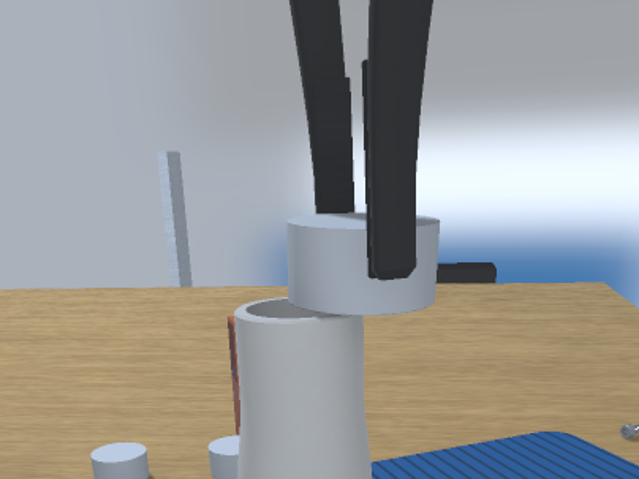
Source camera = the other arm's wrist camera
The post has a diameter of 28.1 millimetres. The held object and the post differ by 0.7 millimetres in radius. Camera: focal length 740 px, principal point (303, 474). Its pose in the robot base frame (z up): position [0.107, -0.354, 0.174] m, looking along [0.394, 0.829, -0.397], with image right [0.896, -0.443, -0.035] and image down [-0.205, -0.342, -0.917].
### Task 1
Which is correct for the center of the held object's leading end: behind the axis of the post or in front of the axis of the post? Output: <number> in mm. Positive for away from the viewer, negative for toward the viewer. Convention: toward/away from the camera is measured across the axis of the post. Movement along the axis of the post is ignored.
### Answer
+3
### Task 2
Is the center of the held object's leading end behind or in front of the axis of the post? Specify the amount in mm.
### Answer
3 mm behind
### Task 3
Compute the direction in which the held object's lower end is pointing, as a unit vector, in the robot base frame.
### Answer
[-0.02, 0.03, -1.00]
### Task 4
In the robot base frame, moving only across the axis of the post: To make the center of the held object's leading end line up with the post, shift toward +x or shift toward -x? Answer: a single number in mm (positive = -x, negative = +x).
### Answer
+13
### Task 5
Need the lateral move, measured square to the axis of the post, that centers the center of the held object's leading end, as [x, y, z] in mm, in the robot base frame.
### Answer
[-13.4, 3.9, 0.0]
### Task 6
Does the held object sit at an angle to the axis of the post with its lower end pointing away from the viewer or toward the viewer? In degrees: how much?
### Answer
1° away
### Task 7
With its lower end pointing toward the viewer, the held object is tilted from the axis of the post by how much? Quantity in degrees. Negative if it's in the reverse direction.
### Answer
-1
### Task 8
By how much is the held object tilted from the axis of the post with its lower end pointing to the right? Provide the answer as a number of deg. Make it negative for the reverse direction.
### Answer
-2
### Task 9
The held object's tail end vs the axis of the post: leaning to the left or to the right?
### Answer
right
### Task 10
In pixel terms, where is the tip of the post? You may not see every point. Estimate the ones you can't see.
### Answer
(298, 307)
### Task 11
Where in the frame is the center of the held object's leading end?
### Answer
(360, 299)
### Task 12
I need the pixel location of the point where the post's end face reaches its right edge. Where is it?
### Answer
(360, 305)
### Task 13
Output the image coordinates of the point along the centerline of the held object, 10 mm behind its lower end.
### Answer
(362, 252)
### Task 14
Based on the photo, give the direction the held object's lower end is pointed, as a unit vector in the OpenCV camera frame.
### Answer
[0.01, 0.91, 0.42]
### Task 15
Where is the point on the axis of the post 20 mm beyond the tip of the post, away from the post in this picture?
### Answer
(294, 209)
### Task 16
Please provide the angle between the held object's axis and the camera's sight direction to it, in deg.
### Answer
79
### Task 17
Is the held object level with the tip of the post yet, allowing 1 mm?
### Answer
yes
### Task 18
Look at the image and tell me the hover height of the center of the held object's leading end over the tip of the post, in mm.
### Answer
1
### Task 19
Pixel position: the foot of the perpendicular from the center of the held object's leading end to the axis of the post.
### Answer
(298, 304)
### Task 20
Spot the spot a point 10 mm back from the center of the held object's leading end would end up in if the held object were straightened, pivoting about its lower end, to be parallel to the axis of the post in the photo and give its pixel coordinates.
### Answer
(360, 252)
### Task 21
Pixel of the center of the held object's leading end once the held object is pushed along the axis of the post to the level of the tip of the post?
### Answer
(360, 303)
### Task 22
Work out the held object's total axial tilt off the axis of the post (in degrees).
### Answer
2
